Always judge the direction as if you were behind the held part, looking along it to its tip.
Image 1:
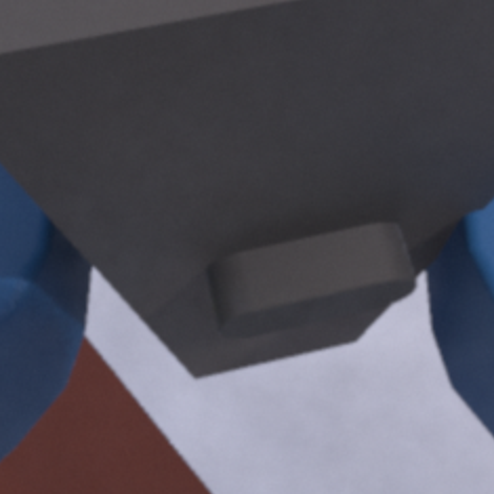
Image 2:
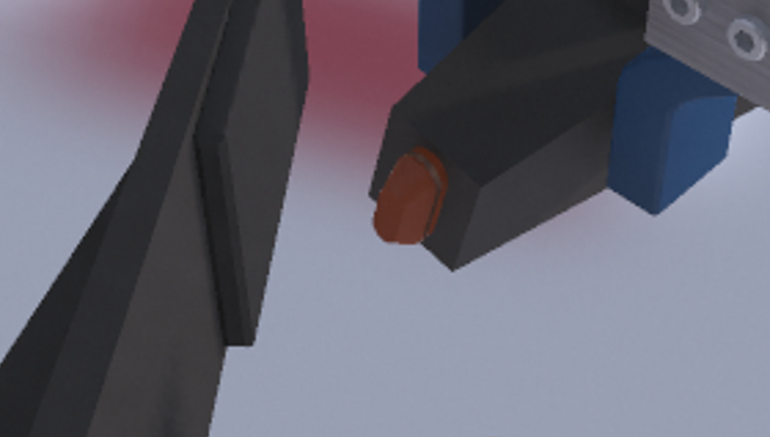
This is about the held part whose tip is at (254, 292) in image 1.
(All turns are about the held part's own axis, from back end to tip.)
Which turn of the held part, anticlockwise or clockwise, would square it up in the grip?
clockwise
